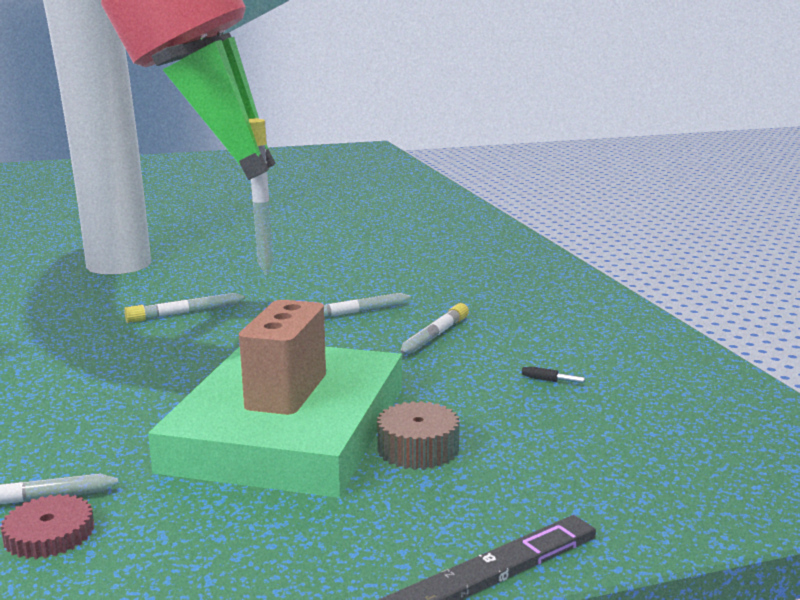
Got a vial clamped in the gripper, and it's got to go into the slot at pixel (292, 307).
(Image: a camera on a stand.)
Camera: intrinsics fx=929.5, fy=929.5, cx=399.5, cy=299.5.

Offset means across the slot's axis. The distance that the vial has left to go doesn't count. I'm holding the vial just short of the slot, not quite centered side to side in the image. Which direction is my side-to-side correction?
Rightward.
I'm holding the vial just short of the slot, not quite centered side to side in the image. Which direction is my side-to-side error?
Leftward.
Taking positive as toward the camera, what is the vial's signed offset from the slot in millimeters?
-29.5 mm
